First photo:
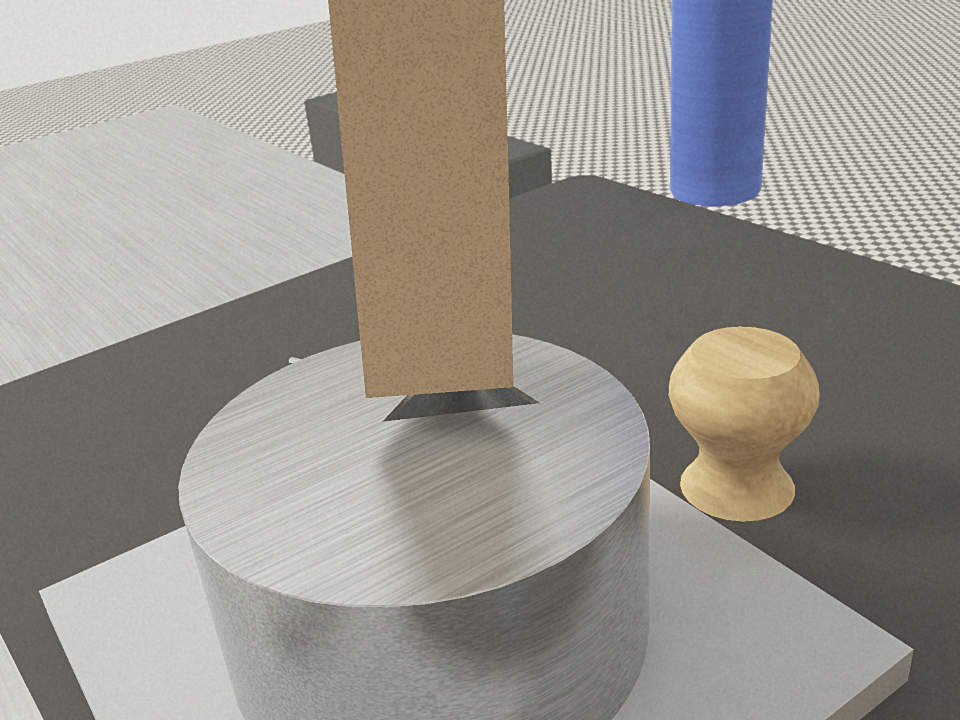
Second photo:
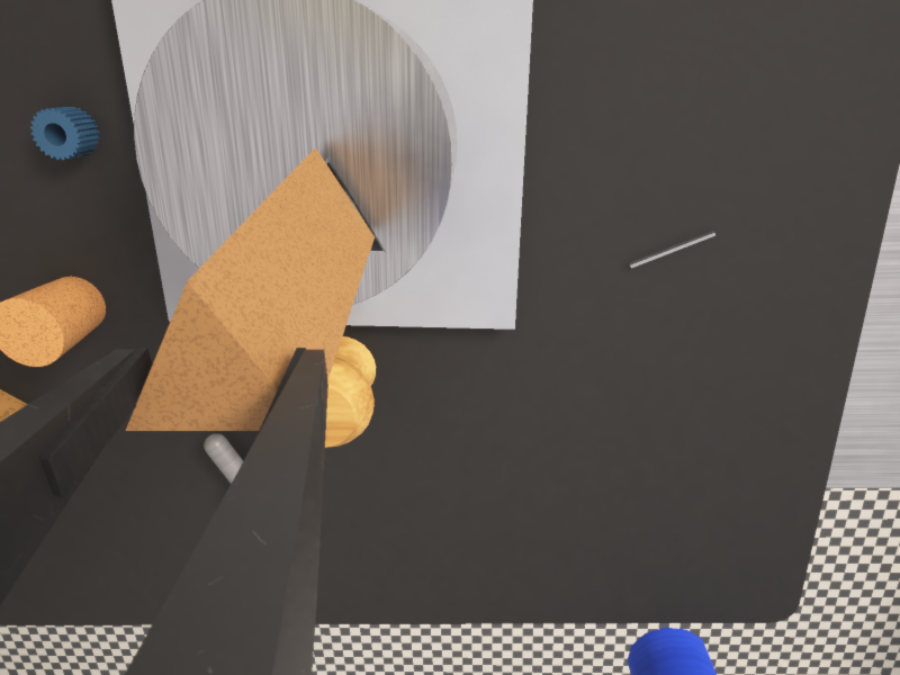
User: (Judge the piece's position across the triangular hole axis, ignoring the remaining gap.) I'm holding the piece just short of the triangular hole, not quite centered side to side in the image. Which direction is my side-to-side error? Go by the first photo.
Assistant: Leftward.
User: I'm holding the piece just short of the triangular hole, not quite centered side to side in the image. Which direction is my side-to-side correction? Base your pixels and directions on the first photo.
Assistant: Rightward.
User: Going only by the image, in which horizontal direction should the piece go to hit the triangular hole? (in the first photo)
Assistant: Rightward
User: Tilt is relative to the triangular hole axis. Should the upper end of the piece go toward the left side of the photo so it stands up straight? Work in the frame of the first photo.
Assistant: Yes
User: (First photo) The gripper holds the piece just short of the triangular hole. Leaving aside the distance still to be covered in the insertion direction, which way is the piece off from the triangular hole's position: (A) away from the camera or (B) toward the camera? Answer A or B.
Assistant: B
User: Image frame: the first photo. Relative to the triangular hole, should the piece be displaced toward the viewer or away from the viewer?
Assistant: Away from the viewer
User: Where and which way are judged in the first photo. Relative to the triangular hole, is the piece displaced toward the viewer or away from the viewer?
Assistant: Toward the viewer
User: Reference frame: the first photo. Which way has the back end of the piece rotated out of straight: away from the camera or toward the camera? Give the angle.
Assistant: Away from the camera, 4°
